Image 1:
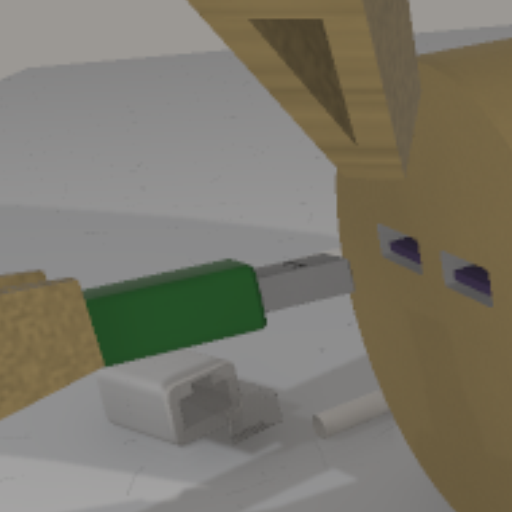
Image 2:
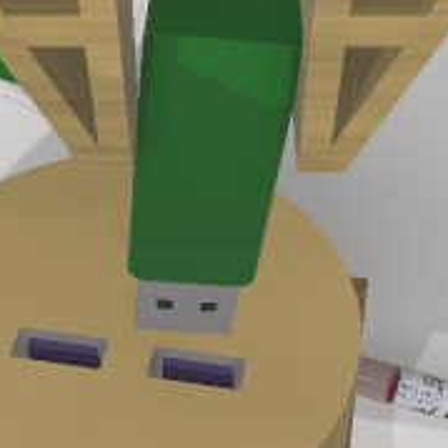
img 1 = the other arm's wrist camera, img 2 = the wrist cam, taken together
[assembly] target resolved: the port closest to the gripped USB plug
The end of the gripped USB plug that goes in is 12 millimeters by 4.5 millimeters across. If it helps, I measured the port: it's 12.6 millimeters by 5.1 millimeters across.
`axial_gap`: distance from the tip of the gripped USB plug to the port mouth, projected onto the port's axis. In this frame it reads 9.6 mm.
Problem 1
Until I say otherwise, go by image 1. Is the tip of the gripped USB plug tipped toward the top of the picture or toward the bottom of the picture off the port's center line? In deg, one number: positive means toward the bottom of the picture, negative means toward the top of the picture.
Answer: 2.6
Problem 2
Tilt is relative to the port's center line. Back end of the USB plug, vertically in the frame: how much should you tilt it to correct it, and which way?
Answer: 2.6°, down
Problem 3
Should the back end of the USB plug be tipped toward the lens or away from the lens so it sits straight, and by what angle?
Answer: Toward the lens, 6.1°
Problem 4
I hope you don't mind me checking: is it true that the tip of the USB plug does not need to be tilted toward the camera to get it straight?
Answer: Yes
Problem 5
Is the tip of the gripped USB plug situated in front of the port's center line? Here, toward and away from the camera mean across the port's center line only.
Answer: yes
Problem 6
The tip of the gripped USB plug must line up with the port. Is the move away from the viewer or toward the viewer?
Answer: away
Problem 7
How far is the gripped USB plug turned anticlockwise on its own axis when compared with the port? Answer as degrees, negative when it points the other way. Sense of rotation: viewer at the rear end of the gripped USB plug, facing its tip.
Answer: 10.2
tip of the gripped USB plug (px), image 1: x=340, y=271
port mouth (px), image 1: x=399, y=248
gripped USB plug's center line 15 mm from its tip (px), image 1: x=226, y=297
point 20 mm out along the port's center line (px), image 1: x=260, y=286
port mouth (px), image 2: x=196, y=367
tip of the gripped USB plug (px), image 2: x=182, y=318
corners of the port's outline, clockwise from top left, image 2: x=154, y=345, x=246, y=359, x=240, y=390, x=145, y=376
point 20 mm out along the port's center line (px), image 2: x=193, y=268
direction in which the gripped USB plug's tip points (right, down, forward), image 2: [-0.11, 0.63, 0.77]
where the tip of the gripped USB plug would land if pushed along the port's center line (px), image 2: x=184, y=363
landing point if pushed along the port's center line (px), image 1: x=405, y=253
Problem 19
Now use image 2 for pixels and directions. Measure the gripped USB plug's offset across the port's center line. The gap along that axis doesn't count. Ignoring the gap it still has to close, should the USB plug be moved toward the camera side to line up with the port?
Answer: Yes
